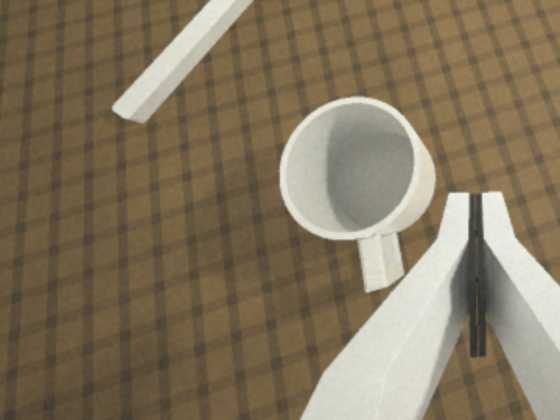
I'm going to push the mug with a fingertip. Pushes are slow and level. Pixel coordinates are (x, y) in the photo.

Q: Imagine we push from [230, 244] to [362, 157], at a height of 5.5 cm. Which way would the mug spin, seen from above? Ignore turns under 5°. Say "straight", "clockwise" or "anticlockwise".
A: clockwise
